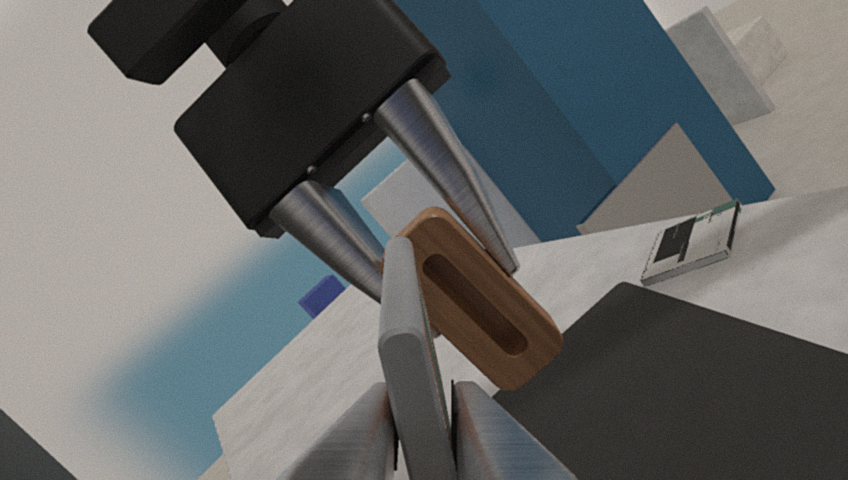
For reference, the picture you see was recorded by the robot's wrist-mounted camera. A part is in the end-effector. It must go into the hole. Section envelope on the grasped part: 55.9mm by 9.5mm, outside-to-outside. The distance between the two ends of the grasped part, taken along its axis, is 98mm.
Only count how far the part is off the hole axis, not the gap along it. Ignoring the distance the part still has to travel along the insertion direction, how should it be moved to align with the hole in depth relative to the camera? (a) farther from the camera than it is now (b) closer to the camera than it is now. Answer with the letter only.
a

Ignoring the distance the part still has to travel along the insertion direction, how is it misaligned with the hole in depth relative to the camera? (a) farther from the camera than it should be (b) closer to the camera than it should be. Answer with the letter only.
b

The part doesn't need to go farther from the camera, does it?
Yes, it does.

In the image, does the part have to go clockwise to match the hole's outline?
No.

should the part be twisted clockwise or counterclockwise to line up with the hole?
counterclockwise

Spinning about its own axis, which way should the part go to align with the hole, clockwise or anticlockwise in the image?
It should go anticlockwise.

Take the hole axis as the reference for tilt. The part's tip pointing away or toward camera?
away

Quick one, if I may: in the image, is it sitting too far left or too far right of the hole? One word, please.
left

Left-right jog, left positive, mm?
-23.9 mm

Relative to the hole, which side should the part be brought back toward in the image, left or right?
Right

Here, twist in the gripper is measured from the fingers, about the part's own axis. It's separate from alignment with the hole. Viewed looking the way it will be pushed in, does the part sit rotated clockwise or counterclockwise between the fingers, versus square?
counterclockwise

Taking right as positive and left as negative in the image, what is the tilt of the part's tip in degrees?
-2.8°
